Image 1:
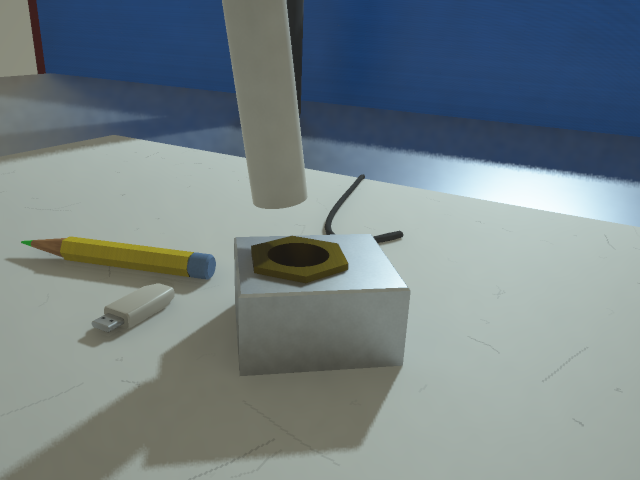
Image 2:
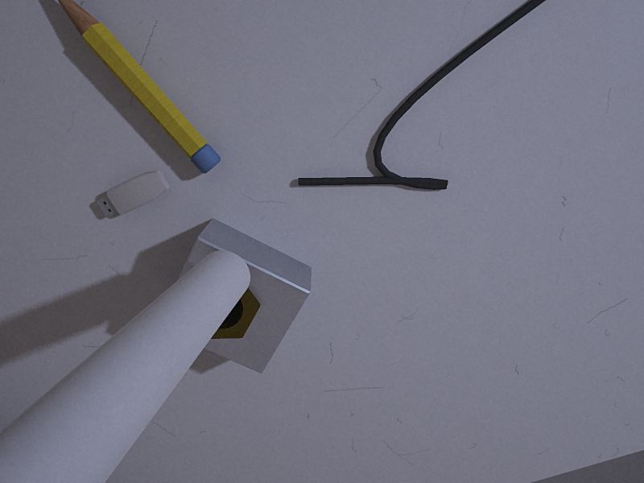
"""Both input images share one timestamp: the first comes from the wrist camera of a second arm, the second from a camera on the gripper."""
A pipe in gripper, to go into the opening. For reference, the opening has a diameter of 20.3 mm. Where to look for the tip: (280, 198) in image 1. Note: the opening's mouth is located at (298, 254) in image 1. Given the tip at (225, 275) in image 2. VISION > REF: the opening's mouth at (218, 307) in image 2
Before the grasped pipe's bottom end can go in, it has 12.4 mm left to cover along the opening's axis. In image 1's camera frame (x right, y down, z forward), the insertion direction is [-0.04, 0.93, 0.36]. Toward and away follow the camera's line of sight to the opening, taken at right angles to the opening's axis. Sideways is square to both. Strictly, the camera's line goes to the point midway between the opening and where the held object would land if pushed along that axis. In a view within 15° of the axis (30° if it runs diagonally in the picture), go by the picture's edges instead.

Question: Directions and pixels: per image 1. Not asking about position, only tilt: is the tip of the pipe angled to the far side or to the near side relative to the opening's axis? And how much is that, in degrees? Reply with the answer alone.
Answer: 3° to the far side

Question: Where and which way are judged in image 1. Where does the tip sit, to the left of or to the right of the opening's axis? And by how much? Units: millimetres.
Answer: 6 mm left

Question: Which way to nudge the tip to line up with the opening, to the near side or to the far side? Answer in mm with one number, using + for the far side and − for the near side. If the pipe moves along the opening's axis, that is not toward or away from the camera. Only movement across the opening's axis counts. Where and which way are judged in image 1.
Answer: -21
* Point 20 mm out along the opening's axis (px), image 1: (299, 195)
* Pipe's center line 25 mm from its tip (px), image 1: (271, 128)
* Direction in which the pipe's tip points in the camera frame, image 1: [0.09, 0.91, 0.41]
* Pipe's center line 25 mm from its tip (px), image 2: (198, 303)
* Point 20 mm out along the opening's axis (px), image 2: (207, 333)
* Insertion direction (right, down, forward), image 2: [0.00, -0.35, 0.94]
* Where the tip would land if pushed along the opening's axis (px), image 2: (231, 262)
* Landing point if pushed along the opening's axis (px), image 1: (279, 231)
